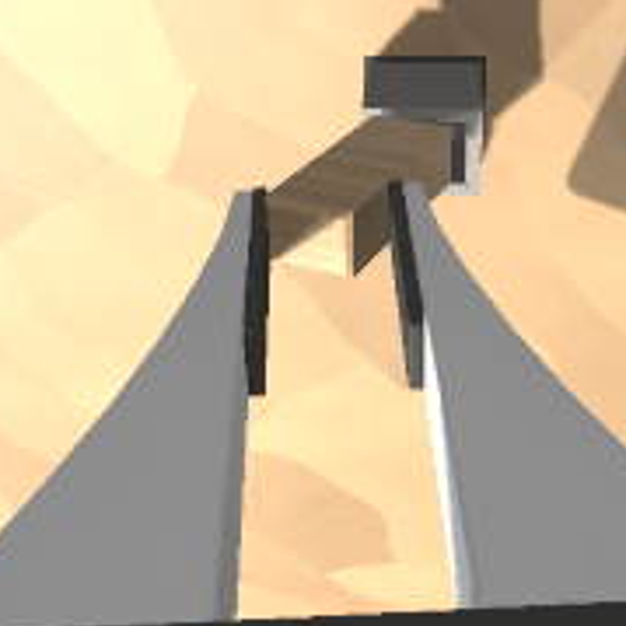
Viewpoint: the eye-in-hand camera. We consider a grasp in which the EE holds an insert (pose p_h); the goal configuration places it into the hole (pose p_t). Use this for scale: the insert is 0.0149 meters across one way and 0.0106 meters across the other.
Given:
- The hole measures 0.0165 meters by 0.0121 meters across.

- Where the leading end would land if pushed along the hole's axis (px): [415, 135]
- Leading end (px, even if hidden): [414, 146]
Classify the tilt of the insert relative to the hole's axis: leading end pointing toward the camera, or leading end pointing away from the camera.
Away
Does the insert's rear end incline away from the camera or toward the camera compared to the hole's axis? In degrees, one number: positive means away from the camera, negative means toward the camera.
-3
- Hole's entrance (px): [421, 153]
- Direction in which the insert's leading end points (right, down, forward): [0.43, -0.38, 0.82]
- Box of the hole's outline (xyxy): [376, 122, 467, 183]
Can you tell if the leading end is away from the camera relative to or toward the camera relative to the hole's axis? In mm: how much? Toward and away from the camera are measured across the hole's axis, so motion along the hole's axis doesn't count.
Toward, 3 mm
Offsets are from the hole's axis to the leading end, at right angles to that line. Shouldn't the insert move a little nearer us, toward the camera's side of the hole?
No
